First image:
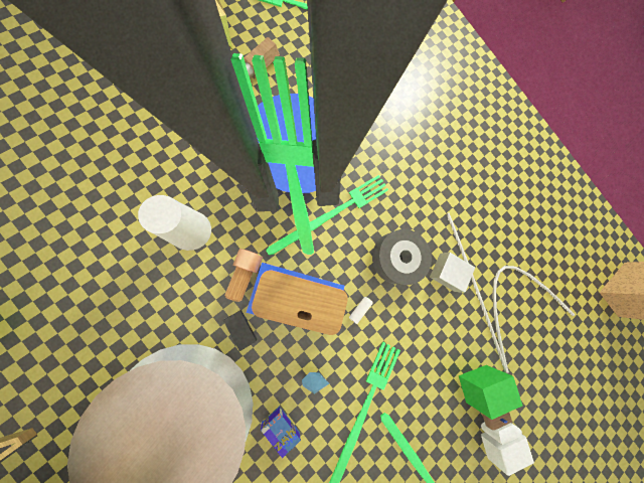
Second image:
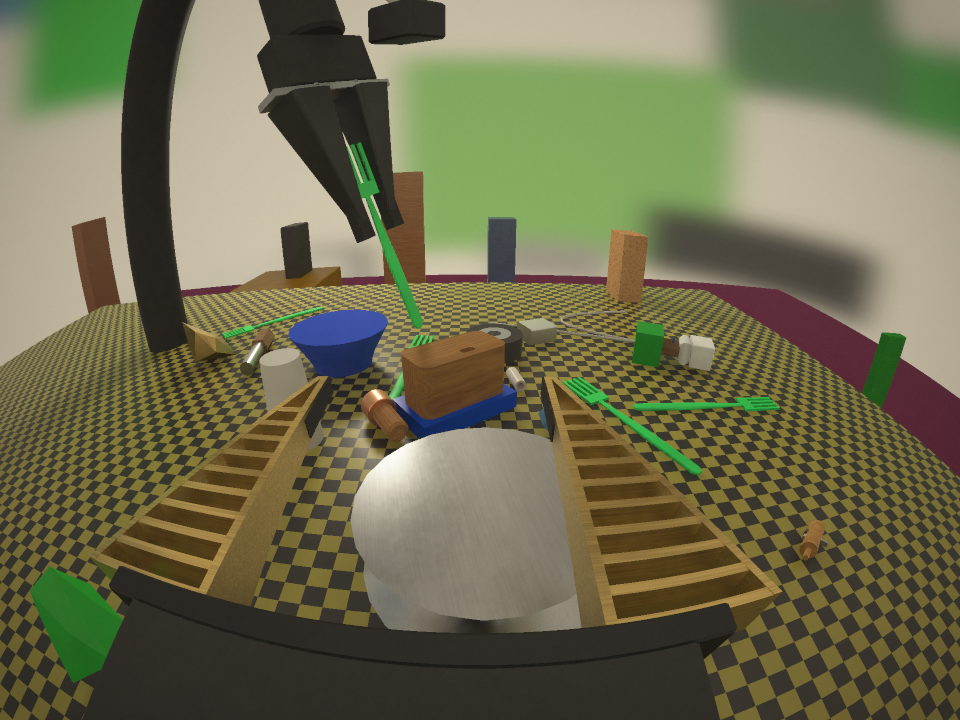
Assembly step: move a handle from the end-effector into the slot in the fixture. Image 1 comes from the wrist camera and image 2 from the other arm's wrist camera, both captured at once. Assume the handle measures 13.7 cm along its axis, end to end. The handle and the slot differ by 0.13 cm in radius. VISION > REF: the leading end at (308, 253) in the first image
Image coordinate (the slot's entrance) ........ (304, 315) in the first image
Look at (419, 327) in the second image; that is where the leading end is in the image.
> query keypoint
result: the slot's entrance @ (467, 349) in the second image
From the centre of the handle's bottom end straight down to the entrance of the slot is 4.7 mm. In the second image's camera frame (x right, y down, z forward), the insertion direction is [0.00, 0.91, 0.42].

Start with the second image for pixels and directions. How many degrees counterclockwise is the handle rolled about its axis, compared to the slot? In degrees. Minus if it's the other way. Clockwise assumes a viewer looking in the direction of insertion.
6

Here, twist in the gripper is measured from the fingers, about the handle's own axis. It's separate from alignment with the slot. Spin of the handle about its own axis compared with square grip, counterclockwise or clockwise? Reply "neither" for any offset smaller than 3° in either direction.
Clockwise

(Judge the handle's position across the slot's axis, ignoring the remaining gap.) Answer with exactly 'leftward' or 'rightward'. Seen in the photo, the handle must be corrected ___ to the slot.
rightward

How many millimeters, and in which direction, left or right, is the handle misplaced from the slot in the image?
32 mm, left

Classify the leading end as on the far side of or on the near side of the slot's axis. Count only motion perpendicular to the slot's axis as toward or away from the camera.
Far side

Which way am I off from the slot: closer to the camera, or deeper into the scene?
Deeper into the scene.

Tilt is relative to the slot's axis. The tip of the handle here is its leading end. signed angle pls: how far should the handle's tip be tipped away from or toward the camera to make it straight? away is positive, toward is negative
+2°

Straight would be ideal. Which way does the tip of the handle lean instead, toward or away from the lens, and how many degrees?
Toward the lens, 2°
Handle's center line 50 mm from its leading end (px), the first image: (302, 221)
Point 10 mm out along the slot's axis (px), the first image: (306, 317)
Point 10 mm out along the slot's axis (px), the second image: (467, 335)
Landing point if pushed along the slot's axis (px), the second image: (420, 333)
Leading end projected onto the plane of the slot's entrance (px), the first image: (307, 253)
